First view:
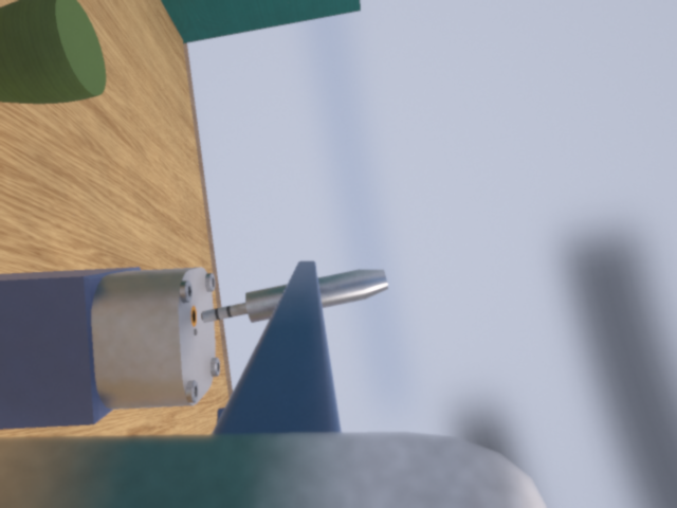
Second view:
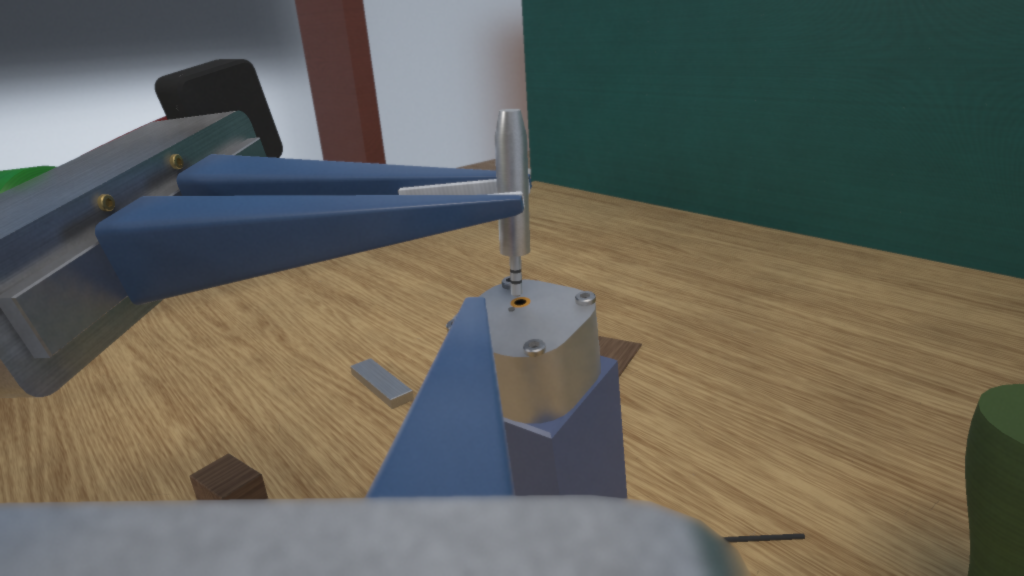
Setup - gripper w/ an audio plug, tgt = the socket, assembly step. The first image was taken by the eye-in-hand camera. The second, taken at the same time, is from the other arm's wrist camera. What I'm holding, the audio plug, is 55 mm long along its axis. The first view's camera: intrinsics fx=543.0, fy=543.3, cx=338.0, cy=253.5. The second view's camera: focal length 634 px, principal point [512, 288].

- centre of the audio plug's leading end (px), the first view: [202, 317]
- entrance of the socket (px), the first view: [193, 316]
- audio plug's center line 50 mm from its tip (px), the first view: [369, 282]
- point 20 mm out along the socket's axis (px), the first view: [261, 312]
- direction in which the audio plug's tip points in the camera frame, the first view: [-0.98, 0.20, 0.00]
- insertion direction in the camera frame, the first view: [-1.00, 0.05, 0.01]
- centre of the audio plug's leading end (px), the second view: [516, 294]
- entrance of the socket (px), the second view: [520, 302]
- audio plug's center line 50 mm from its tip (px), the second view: [510, 127]
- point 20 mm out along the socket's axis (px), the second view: [511, 243]
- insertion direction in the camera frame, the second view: [0.14, 0.87, 0.48]
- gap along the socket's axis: 3 mm
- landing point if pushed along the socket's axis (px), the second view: [517, 302]
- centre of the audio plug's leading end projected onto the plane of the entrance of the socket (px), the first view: [193, 317]
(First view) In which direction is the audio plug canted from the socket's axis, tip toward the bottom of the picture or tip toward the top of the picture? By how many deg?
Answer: down, 9 degrees
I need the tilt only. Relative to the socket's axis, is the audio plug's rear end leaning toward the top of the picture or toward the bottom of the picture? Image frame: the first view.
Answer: up
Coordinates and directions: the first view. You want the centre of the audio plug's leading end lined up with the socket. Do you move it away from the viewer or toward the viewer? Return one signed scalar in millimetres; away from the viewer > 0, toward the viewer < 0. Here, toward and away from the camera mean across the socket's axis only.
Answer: 1
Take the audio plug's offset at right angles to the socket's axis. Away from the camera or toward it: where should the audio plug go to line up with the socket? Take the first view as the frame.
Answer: Away from it
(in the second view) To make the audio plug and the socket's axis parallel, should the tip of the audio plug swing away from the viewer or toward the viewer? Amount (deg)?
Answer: away, 6 degrees
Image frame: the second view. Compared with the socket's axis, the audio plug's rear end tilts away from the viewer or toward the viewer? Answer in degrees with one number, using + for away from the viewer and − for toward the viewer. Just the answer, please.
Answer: 6
